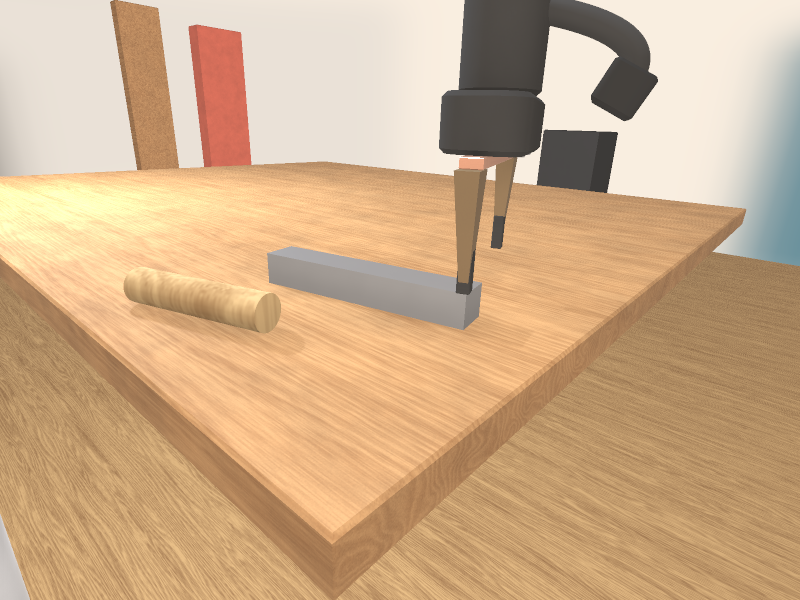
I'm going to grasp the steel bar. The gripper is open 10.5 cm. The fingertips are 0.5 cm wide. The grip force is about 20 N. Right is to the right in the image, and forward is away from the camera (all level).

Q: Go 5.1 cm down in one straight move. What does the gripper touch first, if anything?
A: The table
